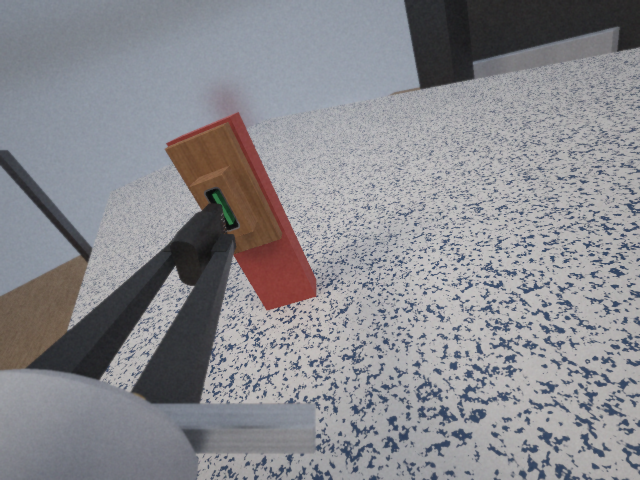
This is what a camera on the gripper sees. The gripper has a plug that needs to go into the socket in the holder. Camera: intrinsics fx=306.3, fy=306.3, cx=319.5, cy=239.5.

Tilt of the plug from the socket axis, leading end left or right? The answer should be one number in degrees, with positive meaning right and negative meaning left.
6
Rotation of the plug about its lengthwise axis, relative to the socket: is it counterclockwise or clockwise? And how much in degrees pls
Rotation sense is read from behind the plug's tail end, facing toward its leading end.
20 degrees clockwise
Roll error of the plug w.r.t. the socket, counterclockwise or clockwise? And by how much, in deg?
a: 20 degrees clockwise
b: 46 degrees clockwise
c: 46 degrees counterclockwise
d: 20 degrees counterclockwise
a
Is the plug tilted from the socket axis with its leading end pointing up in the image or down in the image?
Up
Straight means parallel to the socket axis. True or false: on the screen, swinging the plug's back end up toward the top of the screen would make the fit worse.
False
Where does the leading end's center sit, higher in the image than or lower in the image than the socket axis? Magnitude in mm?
2.9 mm lower
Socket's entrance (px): (222,210)
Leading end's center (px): (218,224)
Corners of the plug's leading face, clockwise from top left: (207,203), (222,203), (229,244), (216,243)
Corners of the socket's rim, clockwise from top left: (204,192), (217,187), (239,226), (226,231)
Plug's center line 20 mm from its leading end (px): (203,244)
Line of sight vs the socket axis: 30 degrees
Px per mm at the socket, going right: 1.7
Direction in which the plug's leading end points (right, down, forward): [0.10, -0.53, 0.84]
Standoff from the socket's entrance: 12.7 mm
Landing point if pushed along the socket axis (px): (225,214)
